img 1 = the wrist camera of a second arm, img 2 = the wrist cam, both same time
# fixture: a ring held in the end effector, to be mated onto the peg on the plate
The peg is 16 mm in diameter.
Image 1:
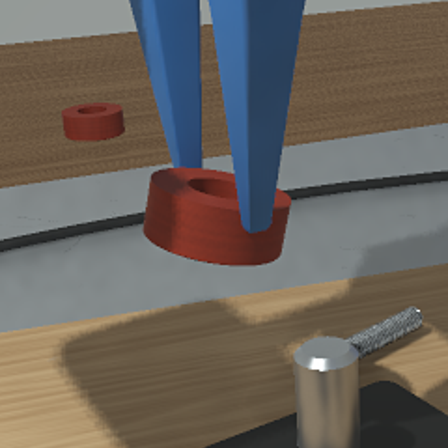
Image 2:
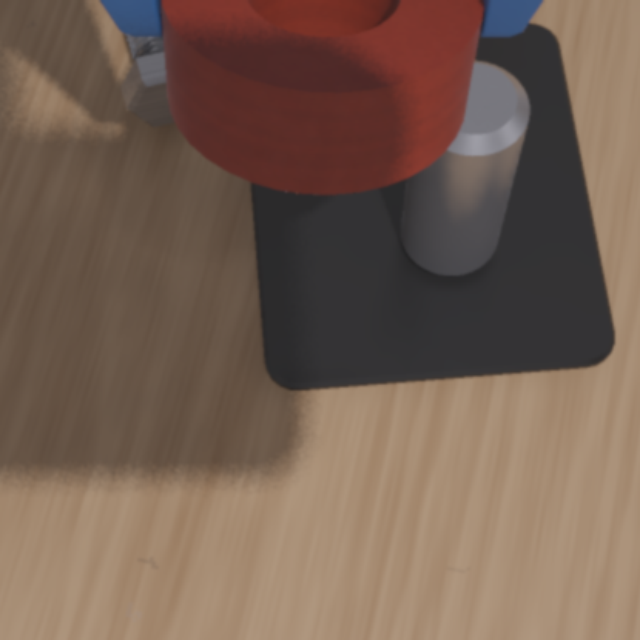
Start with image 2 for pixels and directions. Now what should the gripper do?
Swing the ring's top 14 degrees towards the camera, pivoting on its bottom. Move the ring 1.9 cm right and 2.1 cm away from the camera. Then slide it straight on.
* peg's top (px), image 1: [325, 347]
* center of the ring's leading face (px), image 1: [212, 241]
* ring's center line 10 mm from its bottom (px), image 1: [219, 202]
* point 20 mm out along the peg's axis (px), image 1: [322, 272]
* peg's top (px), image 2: [473, 98]
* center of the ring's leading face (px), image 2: [317, 92]
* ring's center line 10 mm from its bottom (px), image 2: [321, 16]
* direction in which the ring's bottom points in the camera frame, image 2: [-0.05, 0.57, 0.82]
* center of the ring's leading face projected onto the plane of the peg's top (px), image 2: [318, 213]
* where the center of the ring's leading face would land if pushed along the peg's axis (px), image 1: [220, 333]
